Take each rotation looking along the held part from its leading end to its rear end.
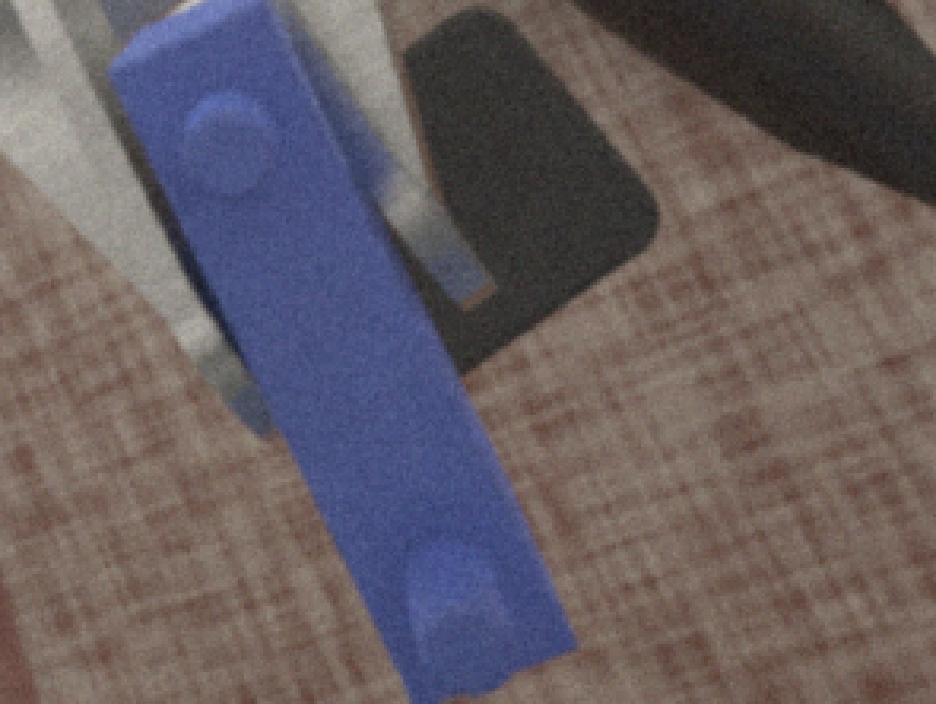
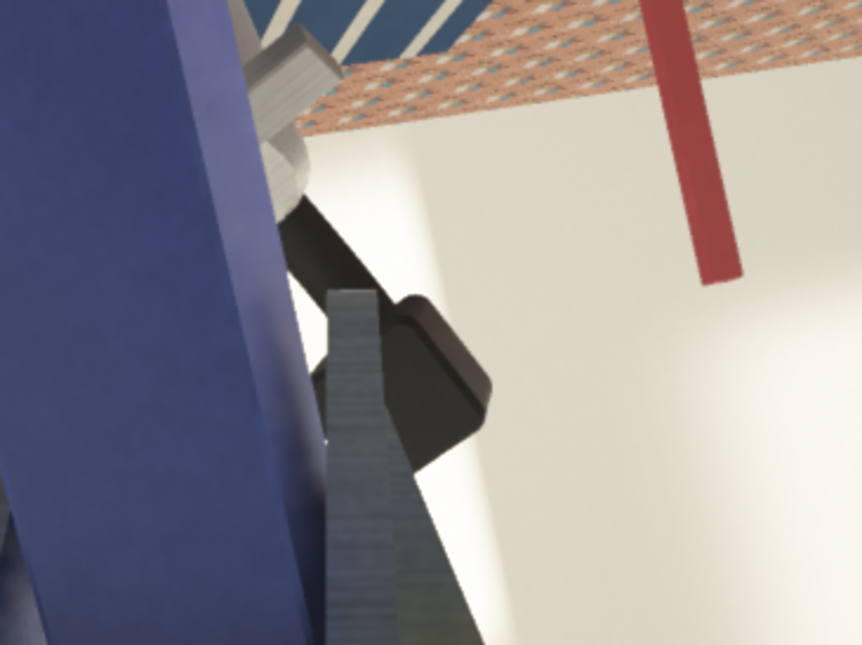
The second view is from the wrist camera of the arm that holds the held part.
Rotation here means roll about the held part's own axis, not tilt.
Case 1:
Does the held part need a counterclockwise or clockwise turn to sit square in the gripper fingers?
counterclockwise
